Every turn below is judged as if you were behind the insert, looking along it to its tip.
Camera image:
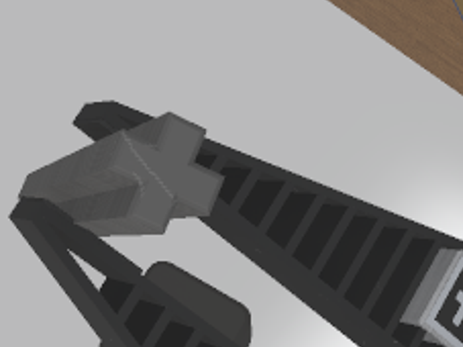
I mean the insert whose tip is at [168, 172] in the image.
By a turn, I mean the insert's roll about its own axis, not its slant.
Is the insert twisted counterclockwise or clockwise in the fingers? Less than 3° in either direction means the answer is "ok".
clockwise
